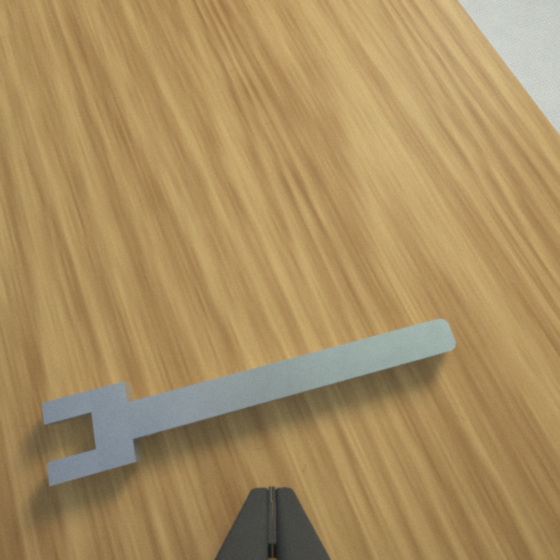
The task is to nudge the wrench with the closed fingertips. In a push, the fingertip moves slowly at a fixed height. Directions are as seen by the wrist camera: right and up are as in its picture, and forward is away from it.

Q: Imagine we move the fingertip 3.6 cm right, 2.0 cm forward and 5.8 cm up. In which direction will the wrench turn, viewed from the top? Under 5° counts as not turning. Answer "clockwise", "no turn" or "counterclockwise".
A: counterclockwise
